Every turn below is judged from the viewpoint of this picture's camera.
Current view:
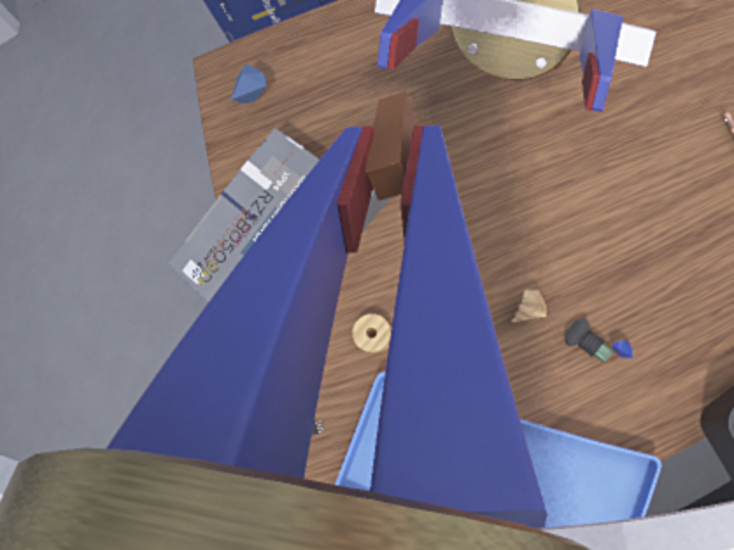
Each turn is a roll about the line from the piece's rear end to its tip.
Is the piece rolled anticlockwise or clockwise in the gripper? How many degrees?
16° anticlockwise
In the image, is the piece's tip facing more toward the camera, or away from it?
Away
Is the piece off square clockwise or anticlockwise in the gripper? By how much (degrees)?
16° anticlockwise
